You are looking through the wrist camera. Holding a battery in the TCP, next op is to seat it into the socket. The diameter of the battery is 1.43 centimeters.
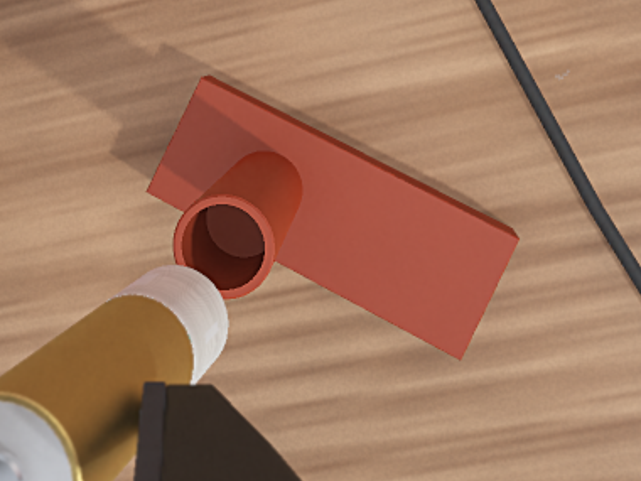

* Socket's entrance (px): (223, 247)
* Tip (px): (176, 319)
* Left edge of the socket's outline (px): (181, 245)
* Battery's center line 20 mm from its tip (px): (124, 367)
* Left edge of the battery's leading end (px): (126, 315)
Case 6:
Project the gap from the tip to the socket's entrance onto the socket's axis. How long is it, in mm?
Unclear from nearly end-on: about 35 to 54 mm. A side view would settle it.
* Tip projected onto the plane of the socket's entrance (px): (226, 248)
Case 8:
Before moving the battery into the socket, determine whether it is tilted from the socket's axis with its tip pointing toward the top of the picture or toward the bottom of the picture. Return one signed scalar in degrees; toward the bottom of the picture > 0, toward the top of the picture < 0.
0
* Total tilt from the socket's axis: 6°
